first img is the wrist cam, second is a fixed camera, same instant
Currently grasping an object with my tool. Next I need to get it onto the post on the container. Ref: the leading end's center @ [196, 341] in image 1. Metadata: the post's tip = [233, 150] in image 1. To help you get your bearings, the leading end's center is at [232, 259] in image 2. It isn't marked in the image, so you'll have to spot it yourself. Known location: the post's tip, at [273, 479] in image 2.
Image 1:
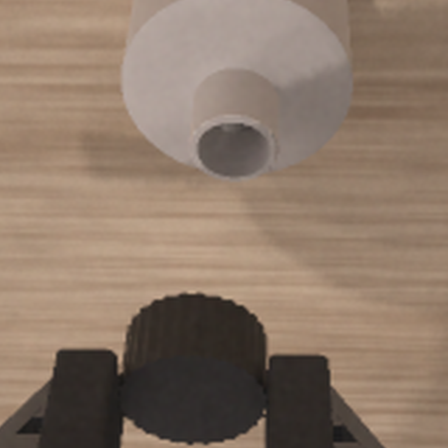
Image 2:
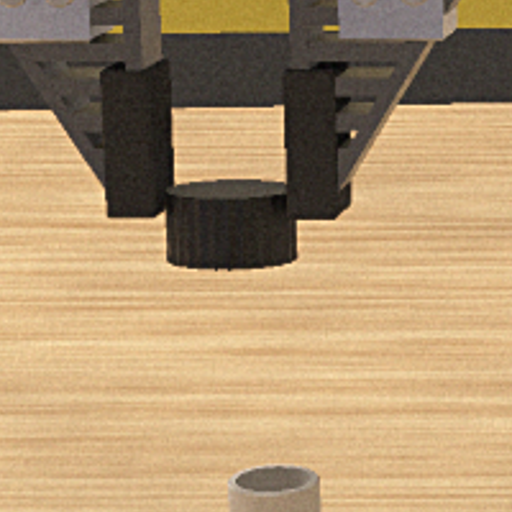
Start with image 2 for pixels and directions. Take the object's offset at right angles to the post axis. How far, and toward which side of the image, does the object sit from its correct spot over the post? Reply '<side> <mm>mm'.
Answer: left 4.6mm
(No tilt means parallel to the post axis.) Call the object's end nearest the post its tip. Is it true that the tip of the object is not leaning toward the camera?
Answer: No
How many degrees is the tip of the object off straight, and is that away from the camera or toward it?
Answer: 5.9°, toward the camera
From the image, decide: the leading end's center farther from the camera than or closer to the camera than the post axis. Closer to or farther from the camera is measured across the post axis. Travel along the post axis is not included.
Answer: closer
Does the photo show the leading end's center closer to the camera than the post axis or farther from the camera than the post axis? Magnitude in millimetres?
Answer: 1.5 mm closer
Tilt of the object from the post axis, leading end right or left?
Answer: left
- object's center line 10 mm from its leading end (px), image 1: [193, 392]
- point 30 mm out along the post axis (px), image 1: [226, 282]
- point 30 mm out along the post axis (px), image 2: [263, 311]
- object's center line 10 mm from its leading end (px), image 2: [230, 200]
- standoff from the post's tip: 39.8 mm
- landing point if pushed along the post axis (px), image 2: [246, 483]
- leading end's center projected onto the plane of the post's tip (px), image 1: [210, 160]
